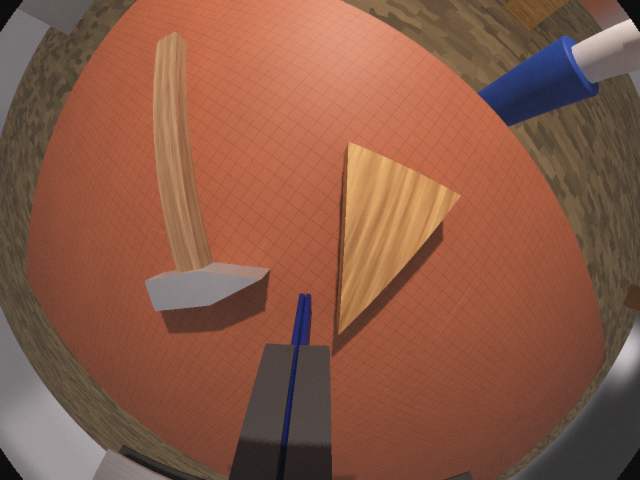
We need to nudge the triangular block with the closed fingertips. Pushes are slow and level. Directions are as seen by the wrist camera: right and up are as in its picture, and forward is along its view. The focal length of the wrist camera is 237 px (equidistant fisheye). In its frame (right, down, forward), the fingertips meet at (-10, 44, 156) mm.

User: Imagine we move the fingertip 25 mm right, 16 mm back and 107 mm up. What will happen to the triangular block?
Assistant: It slides along with almost no turn.

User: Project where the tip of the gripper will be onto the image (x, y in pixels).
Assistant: (344, 138)
